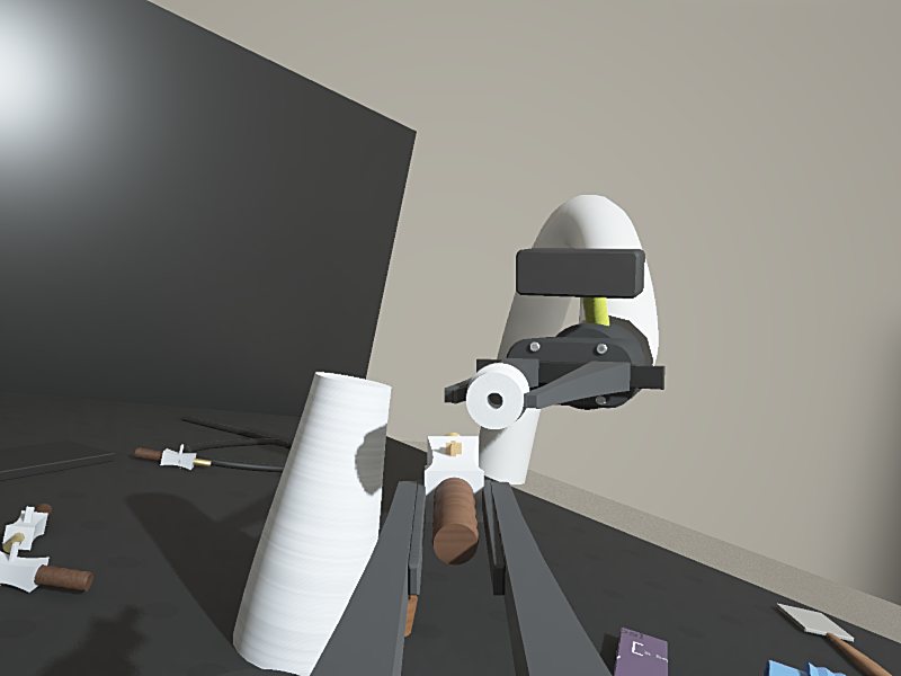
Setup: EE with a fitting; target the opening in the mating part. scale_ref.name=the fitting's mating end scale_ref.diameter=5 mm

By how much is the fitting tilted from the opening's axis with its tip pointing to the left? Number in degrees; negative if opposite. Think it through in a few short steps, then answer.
Tip at [452, 441]
50 mm back along its center line: [455, 534]
If it were straight, that would be at [411, 496]
The difference has a component of 42.6 px to the right
At about 5.89 px/mm, that's 42.6 / 5.89 = 7.2 mm
Its back end leans asin(7.2 / 50) = 8° that way, so its tip points to the left
Answer: 8
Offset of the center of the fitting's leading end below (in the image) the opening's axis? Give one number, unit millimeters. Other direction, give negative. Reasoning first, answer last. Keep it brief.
Tip at [452, 441], opening at [494, 400]
Gap along the axis ≈ 53.4 mm
Pushed straight in, it lands at [474, 411]
Its miss has a component of 11.1 px toward the bottom of the picture
Scale that way ≈ 3.08 px/mm
Offset = 11.1 / 3.08 = 3.6 mm
Answer: 3.6
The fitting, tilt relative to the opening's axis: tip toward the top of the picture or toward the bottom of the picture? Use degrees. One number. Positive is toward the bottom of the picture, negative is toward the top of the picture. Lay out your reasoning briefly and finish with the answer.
Tip at [452, 441]
50 mm back along its center line: [455, 534]
If it were straight, that would be at [411, 496]
The difference has a component of 37.7 px toward the bottom of the picture
At about 5.92 px/mm, that's 37.7 / 5.92 = 6.4 mm
Its back end leans asin(6.4 / 50) = 7° that way, so its tip points toward the top of the picture
Answer: -7
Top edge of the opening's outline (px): [494, 392]
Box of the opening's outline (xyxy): [486, 392, 503, 409]
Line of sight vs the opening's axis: 8°
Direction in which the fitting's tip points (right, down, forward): [-0.01, -0.15, 0.99]
